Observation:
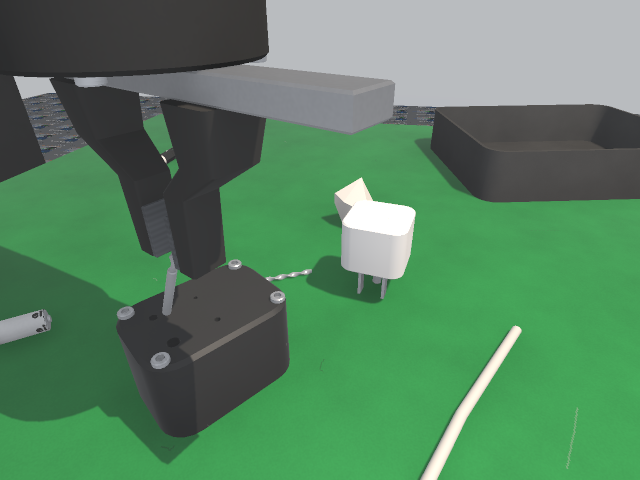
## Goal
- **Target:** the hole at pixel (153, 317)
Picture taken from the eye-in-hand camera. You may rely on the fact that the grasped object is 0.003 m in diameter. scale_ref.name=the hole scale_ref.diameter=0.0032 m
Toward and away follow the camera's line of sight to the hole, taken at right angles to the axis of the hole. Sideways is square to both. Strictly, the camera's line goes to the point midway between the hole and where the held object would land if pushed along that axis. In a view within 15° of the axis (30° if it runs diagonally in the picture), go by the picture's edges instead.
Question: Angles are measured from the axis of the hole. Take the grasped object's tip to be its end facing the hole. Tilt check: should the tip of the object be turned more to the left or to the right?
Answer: right
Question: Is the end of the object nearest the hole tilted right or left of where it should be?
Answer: left
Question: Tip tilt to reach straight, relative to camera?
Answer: 24° toward the camera.
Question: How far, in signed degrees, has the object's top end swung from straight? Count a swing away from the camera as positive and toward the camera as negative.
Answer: -24°
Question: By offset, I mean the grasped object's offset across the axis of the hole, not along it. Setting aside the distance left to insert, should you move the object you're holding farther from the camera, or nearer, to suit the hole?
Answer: Farther
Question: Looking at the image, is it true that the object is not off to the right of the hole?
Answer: No
